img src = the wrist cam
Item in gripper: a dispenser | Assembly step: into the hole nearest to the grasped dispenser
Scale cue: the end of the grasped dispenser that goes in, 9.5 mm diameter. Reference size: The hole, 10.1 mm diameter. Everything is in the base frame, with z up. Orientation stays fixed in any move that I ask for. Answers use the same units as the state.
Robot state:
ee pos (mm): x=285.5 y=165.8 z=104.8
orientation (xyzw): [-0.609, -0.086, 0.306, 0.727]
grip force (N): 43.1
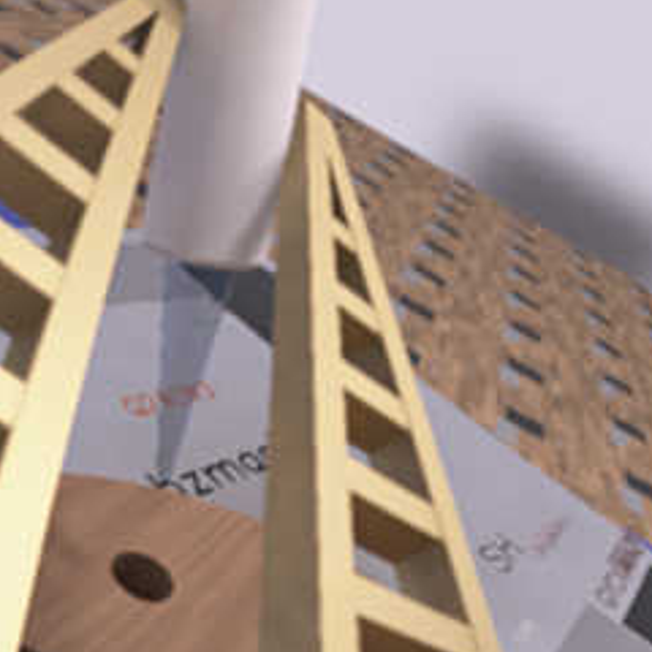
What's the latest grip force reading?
43.1 N
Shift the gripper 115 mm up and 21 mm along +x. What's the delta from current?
x=21.0 y=0.0 z=115.0
